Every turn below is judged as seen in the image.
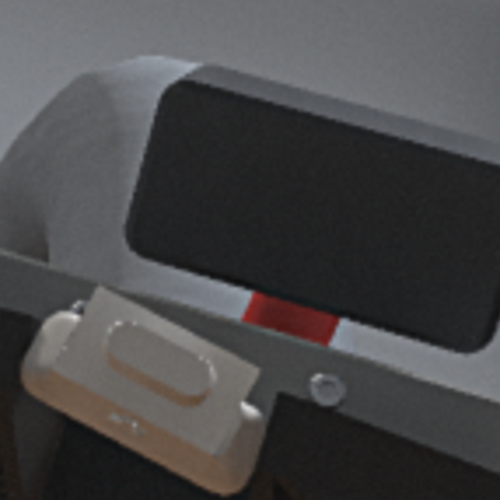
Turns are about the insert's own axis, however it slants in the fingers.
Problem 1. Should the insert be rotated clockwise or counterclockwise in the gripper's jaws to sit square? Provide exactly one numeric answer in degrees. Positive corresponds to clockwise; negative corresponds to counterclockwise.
-10
